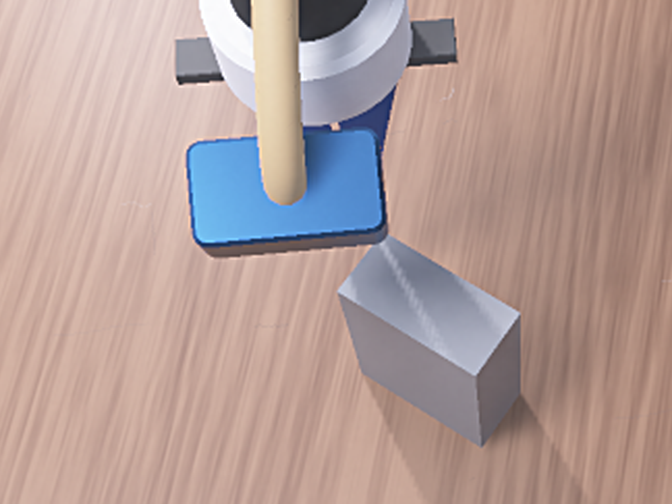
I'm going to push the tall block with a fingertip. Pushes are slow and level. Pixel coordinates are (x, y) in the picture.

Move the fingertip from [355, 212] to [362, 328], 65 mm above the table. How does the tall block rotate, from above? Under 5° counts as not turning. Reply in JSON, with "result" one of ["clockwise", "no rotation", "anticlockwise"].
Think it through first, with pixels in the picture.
In the picture, it goes mostly down.
The center of mass is at [435, 345]. Projected to the push's height, it's at [432, 327].
The push's line passes left of the center of mass.
Pushing down, left of the center of mass, turns it counterclockwise.
Answer: {"result": "anticlockwise"}
